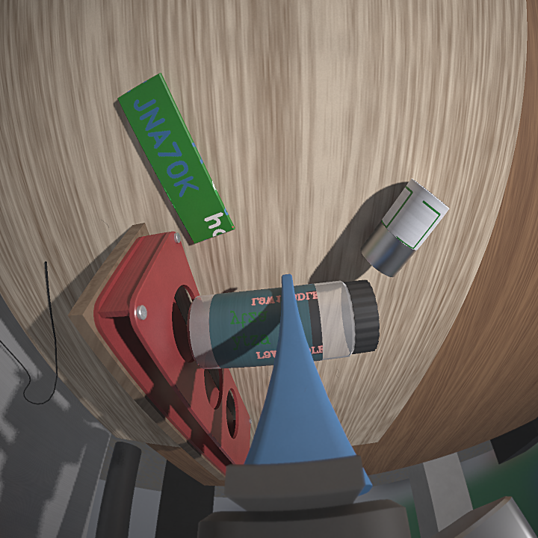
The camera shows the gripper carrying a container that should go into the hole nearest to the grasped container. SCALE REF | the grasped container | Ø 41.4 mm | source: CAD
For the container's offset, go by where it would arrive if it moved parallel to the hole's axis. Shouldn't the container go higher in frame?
Yes
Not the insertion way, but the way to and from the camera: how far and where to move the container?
3.8 mm closer to the camera
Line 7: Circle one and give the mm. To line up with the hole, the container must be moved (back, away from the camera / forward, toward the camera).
Forward, toward the camera, 3.8 mm
